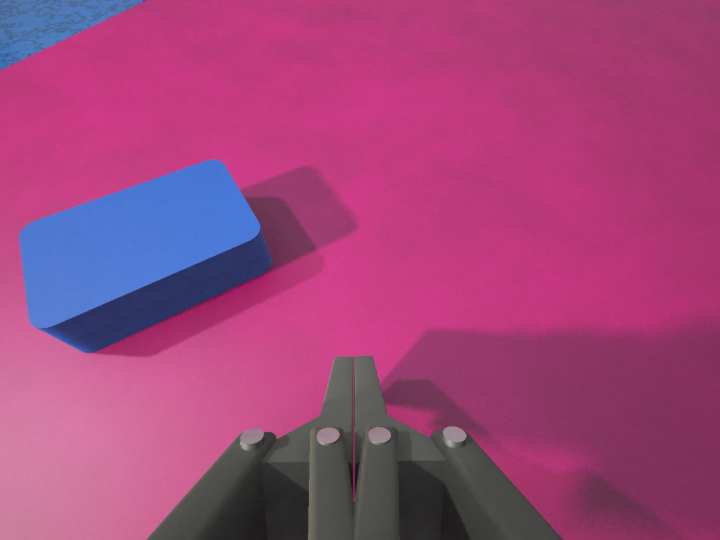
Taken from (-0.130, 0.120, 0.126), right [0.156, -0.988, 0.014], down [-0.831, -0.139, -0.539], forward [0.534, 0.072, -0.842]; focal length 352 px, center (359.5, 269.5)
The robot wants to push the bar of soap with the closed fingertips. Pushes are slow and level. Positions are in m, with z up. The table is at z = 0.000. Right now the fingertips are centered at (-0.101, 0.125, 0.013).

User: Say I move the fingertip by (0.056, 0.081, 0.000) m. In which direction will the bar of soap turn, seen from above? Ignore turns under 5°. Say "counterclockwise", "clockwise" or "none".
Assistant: counterclockwise

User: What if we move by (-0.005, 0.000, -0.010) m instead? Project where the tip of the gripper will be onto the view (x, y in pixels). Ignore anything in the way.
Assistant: (351, 408)

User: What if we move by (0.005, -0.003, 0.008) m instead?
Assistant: (365, 361)
